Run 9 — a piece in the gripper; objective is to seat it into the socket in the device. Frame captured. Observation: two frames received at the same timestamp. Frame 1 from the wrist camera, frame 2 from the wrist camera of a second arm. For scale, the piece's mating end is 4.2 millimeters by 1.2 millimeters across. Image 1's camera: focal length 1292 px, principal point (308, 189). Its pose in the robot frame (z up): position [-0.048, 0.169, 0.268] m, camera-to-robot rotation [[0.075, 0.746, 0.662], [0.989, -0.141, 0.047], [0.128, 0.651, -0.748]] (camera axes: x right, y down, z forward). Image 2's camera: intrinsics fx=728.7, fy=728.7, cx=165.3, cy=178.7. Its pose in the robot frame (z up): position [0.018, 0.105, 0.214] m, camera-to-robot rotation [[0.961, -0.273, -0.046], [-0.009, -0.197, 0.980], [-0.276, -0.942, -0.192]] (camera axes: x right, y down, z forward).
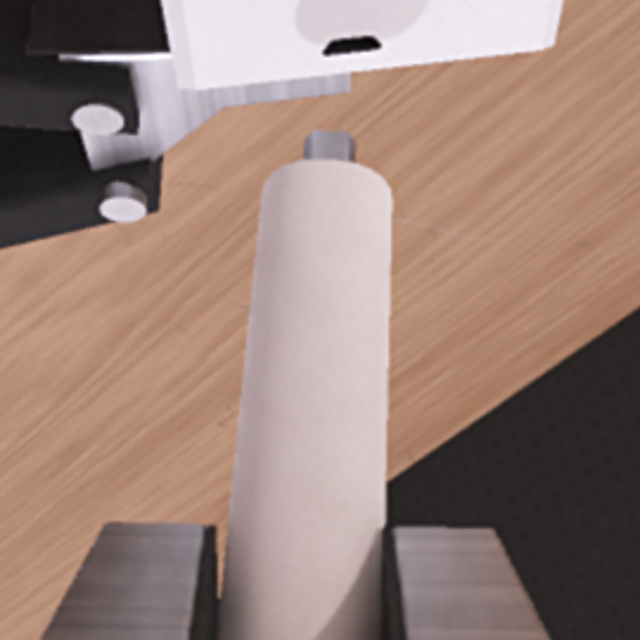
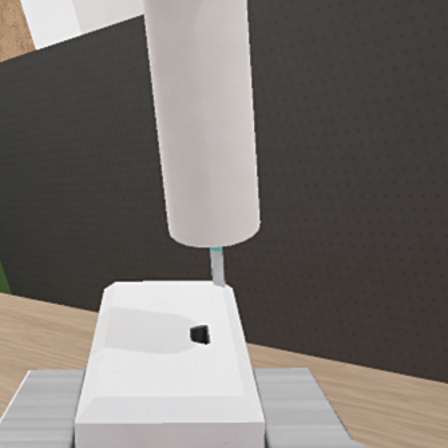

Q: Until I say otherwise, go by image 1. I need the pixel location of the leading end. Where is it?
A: (330, 136)
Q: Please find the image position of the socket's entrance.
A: (352, 45)
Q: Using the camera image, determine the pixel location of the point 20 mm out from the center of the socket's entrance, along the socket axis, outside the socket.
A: (390, 255)
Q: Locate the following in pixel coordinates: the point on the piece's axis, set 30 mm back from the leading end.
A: (308, 483)
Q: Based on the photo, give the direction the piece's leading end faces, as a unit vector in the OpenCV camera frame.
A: [0.06, -0.78, 0.62]
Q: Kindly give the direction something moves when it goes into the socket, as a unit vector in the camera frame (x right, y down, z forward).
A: [-0.12, -0.83, 0.54]
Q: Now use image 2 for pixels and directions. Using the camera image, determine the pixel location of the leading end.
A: (218, 277)
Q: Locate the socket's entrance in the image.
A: (199, 334)
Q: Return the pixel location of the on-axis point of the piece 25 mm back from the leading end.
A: (197, 33)
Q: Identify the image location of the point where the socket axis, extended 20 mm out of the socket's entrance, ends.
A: (200, 151)
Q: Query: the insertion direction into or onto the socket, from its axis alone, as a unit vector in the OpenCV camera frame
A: [0.01, 0.98, 0.22]
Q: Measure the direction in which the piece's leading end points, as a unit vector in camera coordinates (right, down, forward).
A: [0.10, 0.92, 0.39]
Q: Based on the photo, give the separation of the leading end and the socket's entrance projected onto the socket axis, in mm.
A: 7 mm
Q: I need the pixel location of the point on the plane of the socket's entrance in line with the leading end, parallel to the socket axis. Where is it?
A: (218, 345)
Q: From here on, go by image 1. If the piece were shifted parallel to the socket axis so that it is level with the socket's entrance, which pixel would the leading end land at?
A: (318, 63)
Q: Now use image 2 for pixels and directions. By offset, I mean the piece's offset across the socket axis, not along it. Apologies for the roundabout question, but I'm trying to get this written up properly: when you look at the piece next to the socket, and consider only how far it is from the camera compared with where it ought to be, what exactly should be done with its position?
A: Move it farther from the camera
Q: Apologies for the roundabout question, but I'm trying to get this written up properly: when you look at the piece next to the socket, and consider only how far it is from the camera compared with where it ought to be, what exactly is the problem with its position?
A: It's too close to the camera
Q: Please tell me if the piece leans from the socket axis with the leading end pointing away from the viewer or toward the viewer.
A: Away
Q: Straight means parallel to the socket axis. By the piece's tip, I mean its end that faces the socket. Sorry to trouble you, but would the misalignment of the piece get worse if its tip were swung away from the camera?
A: Yes
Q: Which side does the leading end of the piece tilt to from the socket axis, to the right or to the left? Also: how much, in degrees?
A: Right, 4.9 deg
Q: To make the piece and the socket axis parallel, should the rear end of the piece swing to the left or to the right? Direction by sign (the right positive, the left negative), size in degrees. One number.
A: 4.9
